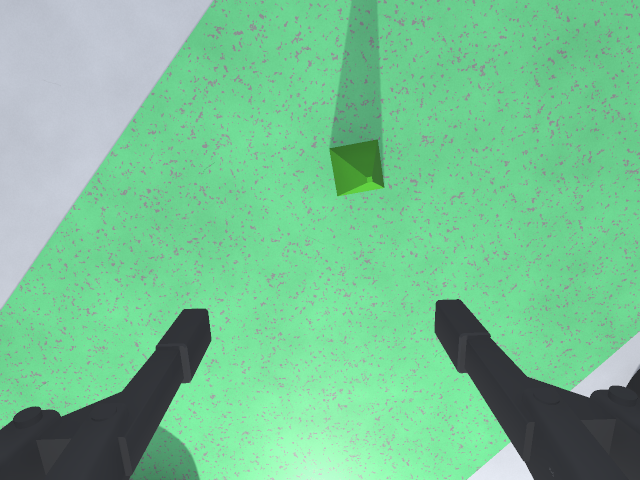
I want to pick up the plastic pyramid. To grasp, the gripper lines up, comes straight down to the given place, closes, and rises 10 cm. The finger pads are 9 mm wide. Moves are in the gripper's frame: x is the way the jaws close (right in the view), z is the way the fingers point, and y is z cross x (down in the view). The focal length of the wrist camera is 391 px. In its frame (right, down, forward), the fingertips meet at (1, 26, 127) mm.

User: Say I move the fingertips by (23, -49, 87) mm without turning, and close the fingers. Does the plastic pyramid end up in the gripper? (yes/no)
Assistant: no

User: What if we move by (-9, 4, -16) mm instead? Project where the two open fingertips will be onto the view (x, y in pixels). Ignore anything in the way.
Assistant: (165, 366) and (418, 357)

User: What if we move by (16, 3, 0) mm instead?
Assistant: (261, 330) and (484, 322)
